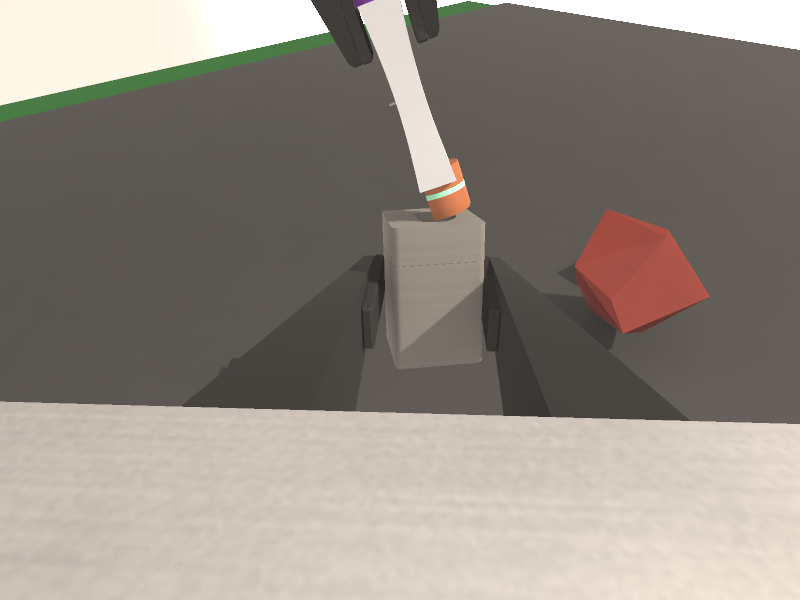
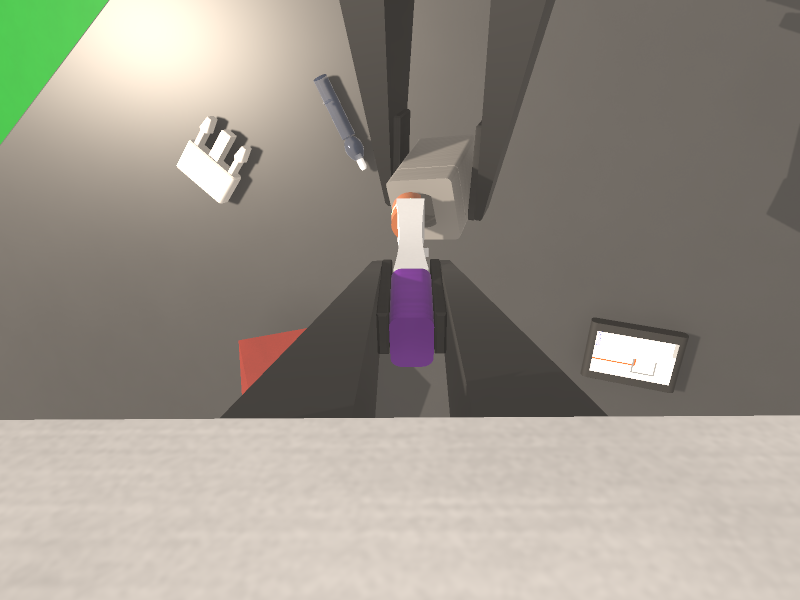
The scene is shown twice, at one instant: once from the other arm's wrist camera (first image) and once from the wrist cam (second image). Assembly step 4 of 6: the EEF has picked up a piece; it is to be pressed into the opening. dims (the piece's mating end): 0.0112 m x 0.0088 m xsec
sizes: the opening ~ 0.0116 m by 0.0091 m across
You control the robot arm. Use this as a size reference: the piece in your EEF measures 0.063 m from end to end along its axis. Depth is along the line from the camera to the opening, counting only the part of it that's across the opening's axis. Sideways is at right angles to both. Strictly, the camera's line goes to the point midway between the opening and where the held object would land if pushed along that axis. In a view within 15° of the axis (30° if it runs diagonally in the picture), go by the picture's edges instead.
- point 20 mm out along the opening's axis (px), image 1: [430, 124]
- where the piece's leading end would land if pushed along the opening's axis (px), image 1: [447, 217]
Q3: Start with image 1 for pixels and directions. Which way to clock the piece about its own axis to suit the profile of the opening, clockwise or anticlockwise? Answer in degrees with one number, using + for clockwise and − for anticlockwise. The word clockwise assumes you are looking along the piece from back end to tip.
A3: -11
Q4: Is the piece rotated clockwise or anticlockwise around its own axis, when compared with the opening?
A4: clockwise
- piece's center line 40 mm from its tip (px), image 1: [387, 24]
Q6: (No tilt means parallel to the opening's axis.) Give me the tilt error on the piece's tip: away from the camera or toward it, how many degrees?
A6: Away from the camera, 4°
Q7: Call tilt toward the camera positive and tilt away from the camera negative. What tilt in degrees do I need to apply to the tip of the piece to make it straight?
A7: +4°
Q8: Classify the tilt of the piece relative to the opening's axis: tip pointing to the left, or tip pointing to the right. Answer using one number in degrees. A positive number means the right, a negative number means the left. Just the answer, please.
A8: +18
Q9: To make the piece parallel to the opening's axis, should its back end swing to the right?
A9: yes
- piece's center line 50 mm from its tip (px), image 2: [411, 307]
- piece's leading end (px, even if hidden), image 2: [410, 208]
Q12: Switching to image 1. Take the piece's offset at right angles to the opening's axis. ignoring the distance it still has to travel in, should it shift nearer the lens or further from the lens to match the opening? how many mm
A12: further from the lens, 1 mm
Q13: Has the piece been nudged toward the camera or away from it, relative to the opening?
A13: Toward it
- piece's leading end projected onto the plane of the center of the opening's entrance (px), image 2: [411, 206]
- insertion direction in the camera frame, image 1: [0.02, 0.94, 0.34]
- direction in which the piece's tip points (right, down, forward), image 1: [0.33, 0.87, 0.36]
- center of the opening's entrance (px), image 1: [430, 216]
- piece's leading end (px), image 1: [447, 211]
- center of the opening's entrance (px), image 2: [423, 210]
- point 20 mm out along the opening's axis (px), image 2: [403, 245]
